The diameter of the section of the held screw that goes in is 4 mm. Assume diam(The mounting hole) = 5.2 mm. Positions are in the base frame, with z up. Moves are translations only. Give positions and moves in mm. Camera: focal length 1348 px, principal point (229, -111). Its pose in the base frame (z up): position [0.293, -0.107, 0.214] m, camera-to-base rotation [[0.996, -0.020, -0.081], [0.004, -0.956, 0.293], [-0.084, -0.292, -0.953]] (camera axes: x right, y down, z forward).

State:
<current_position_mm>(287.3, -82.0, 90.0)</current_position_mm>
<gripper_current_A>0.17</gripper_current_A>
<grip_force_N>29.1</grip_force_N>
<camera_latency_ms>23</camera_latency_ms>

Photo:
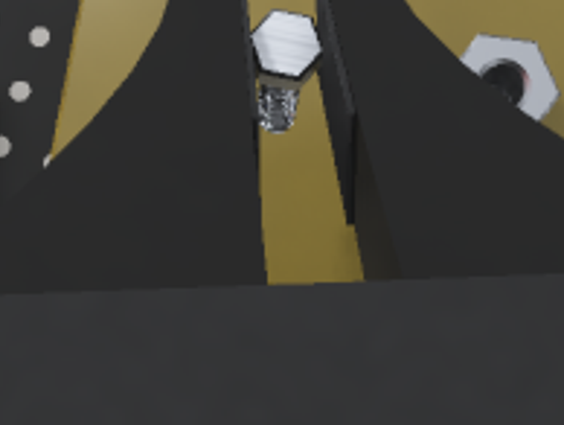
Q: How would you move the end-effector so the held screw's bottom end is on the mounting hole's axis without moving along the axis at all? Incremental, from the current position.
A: (25.8, 5.6, 0.0)
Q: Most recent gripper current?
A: 0.17 A
